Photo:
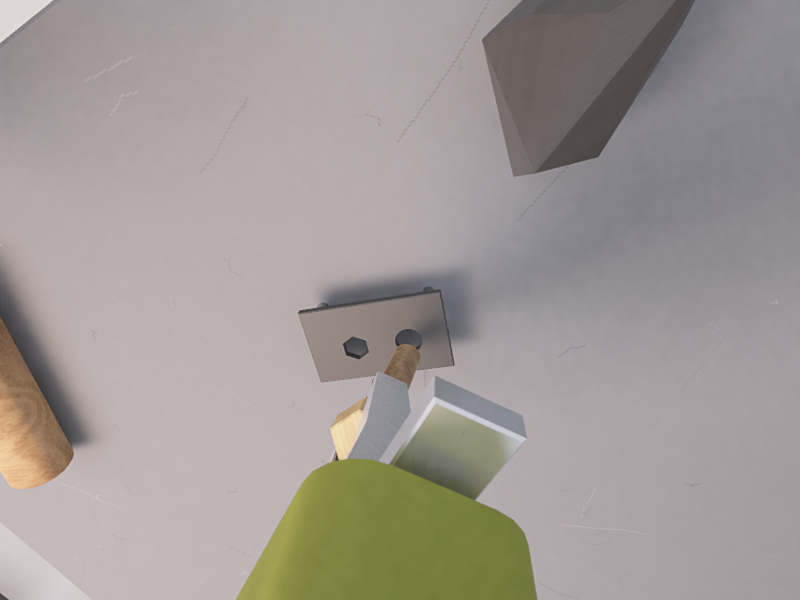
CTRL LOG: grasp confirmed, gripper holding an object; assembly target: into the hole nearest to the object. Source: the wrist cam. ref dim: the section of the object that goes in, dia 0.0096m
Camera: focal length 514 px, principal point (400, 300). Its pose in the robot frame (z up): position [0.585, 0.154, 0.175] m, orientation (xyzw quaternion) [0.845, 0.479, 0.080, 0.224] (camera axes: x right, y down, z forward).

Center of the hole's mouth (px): (408, 340)
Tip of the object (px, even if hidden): (407, 354)
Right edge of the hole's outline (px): (422, 342)
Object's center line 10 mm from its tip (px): (401, 369)
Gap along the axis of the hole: 10 mm
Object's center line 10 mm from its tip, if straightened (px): (405, 371)
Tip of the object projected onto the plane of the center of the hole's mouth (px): (409, 340)
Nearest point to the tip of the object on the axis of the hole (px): (407, 355)

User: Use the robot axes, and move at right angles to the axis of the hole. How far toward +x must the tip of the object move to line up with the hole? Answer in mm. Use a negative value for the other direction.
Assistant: 0

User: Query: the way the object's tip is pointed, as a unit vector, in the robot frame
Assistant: [0.13, 0.09, -0.99]

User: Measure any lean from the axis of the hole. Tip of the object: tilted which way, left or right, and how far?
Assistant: 9° to the right

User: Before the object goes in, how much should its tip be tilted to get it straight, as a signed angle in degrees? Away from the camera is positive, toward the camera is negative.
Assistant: -3°

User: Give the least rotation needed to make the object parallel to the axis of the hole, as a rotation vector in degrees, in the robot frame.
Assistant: [-5, 8, 0]

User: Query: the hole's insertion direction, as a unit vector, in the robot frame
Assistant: [0.00, 0.00, -1.00]
